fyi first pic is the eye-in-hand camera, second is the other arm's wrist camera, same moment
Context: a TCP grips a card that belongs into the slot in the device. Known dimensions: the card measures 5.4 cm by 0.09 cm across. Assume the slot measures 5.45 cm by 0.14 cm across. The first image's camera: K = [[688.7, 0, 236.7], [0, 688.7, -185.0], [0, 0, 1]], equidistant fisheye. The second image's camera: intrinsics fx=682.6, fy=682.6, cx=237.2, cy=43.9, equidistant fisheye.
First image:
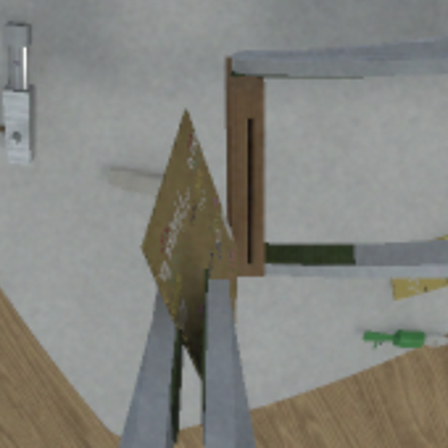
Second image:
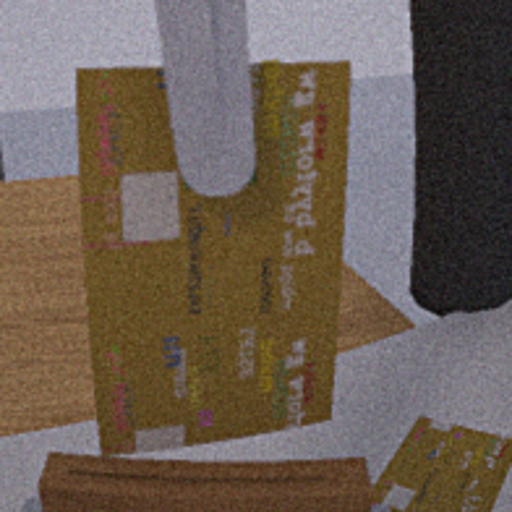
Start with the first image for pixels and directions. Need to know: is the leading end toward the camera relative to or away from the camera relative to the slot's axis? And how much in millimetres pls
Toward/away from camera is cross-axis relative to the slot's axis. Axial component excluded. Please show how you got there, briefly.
The first image: leading end at [212, 183], slot at [250, 195]
The second image: leading end at [220, 441], slot at [195, 477]
Let g be the gap along the axis, d the offset away from the first image's camera, and s the offset to the right in the first image
s ≈ -11.8 mm
In the first image it looks -4.9 mm out along the axis: 0.45 g + 0.89 d + 0.05 s = -4.9
In the second image it looks 8.6 mm out along the axis: 0.71 g + 0.04 d - 0.7 s = 8.6
Solving: g = 0.8 mm, d = -5.2 mm
So: 5.2 mm toward
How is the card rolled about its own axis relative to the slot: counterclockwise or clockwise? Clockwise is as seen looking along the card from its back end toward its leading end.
counterclockwise
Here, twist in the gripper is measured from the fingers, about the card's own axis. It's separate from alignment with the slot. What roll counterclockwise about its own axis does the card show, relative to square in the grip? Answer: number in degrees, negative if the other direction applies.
17
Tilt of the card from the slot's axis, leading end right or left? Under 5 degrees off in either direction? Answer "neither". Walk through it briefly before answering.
Leading end at [212, 183]
50 mm back along its center line: [200, 263]
If it were straight, that would be at [210, 265]
The difference has a component of 9.8 px left
At about 4.02 px/mm, that's 9.8 / 4.02 = 2.4 mm
Its back end leans asin(2.4 / 50) = 3° that way, so its leading end points right
So: neither
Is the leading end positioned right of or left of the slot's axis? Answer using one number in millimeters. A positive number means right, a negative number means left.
-11.8
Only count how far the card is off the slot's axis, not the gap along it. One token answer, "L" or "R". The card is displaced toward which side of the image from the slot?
L
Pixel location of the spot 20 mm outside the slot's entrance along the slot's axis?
[252, 224]
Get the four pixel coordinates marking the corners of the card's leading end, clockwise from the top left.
[185, 113], [188, 112], [237, 247], [234, 248]
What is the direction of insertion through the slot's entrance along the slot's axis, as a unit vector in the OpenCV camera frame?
[-0.02, 0.08, 1.00]
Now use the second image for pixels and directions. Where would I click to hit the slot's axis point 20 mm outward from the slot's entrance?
[192, 409]
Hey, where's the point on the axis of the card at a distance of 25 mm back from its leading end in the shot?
[219, 351]
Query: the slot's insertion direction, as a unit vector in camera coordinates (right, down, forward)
[0.00, 0.99, 0.14]
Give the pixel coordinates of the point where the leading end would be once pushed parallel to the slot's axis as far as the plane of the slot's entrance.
[220, 443]
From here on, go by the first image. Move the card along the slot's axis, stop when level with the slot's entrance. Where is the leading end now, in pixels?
[212, 182]
